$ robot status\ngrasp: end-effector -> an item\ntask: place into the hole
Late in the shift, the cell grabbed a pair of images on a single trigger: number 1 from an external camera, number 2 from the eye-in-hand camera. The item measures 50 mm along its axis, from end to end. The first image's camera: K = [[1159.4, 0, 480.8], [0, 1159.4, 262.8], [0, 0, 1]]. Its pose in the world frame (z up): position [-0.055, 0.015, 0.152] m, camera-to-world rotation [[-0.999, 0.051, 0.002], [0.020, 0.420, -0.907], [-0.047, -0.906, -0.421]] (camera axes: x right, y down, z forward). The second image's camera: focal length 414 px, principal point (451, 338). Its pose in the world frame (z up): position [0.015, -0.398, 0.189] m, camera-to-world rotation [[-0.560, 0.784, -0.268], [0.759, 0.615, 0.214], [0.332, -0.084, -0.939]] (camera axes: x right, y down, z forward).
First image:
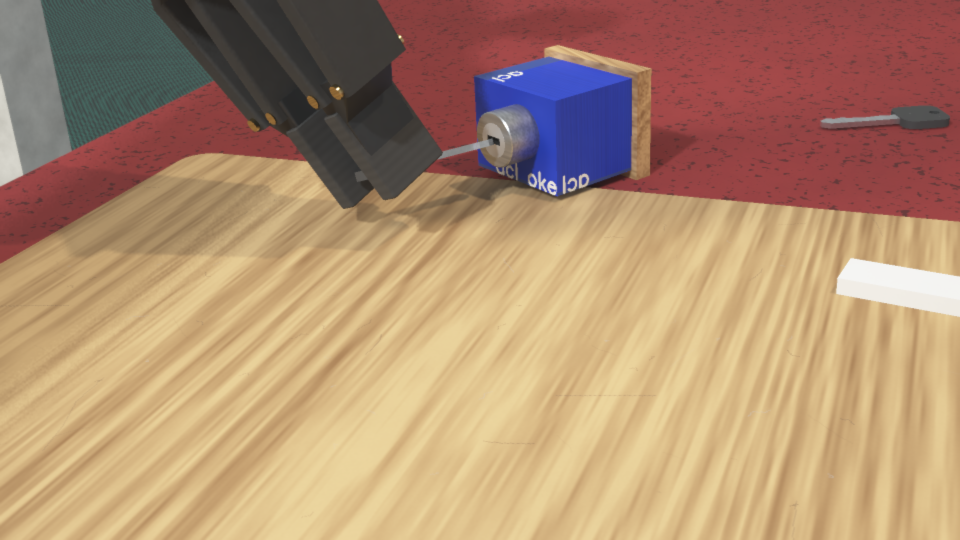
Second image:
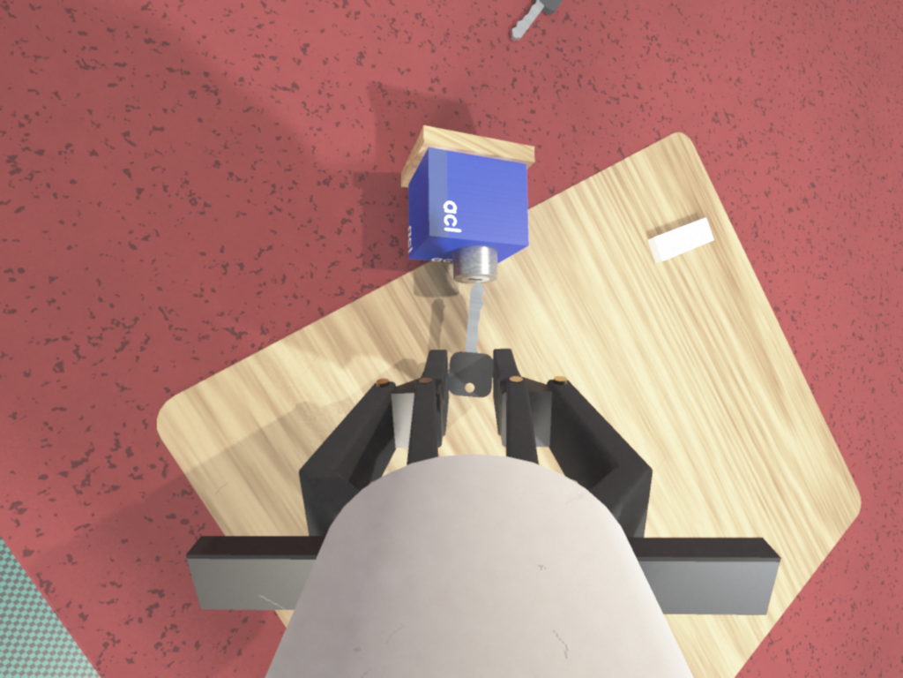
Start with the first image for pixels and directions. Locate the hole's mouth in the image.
(493, 140)
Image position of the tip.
(491, 141)
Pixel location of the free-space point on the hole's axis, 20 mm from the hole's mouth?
(447, 154)
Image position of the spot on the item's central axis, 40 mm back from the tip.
(389, 168)
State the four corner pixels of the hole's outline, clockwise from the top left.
(487, 134), (499, 138), (500, 146), (487, 141)
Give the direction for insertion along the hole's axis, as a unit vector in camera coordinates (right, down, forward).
[0.78, -0.30, 0.55]
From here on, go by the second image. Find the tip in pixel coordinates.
(478, 283)
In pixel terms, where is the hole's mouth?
(475, 279)
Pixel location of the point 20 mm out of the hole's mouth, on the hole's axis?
(476, 324)
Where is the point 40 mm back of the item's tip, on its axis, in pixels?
(470, 373)
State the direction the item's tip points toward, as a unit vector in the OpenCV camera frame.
[0.09, -0.99, 0.11]
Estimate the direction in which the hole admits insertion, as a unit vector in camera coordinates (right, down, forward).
[-0.01, -1.00, 0.08]
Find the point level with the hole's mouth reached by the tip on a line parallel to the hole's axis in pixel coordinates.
(478, 279)
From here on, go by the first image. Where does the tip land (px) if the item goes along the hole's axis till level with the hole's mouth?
(495, 140)
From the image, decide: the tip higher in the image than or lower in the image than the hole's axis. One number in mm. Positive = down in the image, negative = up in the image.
0.4
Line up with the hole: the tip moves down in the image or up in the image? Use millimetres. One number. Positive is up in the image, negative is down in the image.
0.4
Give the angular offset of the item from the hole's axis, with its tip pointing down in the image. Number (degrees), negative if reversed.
2
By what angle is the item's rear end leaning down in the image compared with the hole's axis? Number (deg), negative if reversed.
-2
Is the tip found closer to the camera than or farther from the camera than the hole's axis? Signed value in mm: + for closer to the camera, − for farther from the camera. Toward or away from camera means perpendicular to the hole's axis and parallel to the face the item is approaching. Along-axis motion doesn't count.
1.2
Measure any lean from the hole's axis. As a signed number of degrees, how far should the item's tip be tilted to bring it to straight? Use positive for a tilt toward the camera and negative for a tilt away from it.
-6°
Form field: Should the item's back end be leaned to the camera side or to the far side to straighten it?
The back end should be leaned 6° to the camera side.
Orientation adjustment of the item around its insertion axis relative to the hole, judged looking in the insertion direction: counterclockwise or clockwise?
clockwise
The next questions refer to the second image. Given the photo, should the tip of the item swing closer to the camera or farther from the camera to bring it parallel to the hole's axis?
closer
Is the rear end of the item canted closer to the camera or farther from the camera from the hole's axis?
closer
